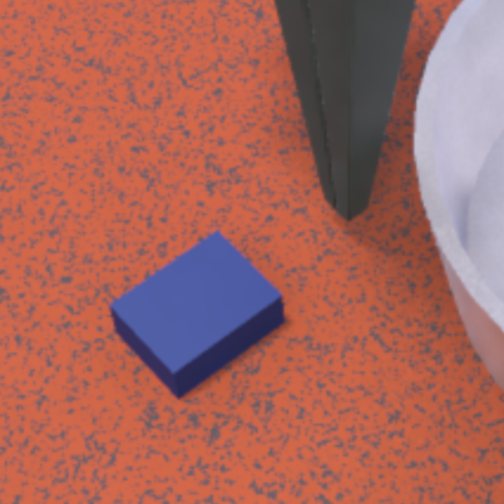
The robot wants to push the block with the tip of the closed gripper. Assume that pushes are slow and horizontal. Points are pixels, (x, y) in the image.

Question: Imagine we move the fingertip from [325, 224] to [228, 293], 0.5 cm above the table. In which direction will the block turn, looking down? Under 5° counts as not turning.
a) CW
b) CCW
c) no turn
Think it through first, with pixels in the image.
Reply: In the image, it goes mostly left.
The center of mass is at [198, 313].
The push's line passes through the center of mass.
Pushing left, through the center of mass, slides it with almost no turn.
Answer: c
